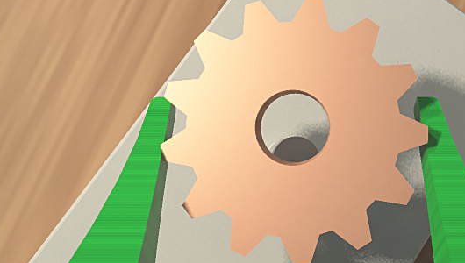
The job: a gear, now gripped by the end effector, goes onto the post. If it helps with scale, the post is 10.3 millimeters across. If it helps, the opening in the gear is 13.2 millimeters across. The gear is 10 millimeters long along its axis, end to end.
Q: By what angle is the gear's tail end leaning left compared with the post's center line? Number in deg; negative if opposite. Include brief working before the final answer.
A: Leading end at [295, 127]
10 mm back along its center line: [292, 127]
If it were straight, that would be at [302, 125]
The difference has a component of 9.5 px left
At about 5.7 px/mm, that's 9.5 / 5.7 = 1.7 mm
Its tail end leans asin(1.7 / 10) = 10° that way, so its leading end points right
So: 10

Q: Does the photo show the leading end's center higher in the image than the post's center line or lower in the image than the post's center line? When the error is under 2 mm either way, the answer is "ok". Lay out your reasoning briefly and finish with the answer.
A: Leading end at [295, 127], post at [296, 160]
Gap along the axis ≈ 12.7 mm
Pushed straight on, it lands at [287, 130]
Its miss has a component of 30.3 px up in the image
Scale that way ≈ 4.69 px/mm
Offset = 30.3 / 4.69 = 6.5 mm
So: higher
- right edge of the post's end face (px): [319, 160]
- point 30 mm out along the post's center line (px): [319, 164]
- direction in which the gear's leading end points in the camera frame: [0.05, 0.10, 0.99]
